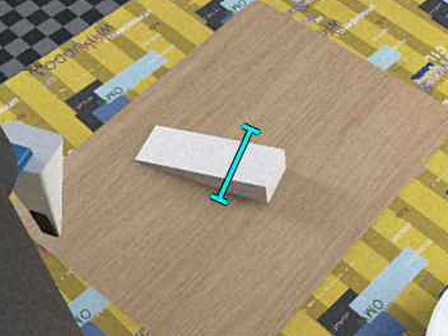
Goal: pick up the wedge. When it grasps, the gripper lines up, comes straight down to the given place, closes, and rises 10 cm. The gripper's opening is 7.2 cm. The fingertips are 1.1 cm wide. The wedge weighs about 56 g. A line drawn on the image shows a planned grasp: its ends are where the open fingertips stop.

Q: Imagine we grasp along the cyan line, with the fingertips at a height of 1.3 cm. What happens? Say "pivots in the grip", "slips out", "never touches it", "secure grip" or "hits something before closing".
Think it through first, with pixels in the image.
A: Open fingertips: (219, 199) and (250, 129)
Way in: clear.
The fingers overlap it by 0.6 cm from their tips.
Width at the pads: 3.7 cm
Once gripped, the pads press on it head-on.
Weight: about 56 g
Center of mass: (226, 164), 0.8 cm horizontally from the middle of where it's gripped
The pads can hold that.
Answer: secure grip
